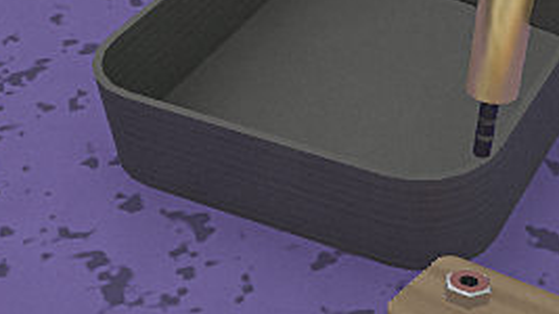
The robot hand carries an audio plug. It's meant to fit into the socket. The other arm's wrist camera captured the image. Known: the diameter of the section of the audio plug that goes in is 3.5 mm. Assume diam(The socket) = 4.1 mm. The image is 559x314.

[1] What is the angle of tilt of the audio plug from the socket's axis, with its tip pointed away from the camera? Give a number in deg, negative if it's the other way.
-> +6.4

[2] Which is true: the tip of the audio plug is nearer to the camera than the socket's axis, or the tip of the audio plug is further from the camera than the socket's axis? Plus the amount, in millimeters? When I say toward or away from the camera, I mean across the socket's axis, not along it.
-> 4 mm further

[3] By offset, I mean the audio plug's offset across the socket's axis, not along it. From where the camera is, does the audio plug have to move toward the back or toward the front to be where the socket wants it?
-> front

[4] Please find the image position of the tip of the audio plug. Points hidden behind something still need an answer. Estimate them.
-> (481, 154)

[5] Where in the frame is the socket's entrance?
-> (468, 281)

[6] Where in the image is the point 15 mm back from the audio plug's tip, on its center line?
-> (492, 85)

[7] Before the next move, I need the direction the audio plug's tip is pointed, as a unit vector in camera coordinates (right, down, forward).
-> [-0.11, 0.76, 0.64]

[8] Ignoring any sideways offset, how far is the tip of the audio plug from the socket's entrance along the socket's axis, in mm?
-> 26 mm

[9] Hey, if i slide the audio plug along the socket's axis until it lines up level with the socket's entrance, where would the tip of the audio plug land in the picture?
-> (463, 269)

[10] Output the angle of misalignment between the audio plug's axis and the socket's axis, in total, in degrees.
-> 6.4
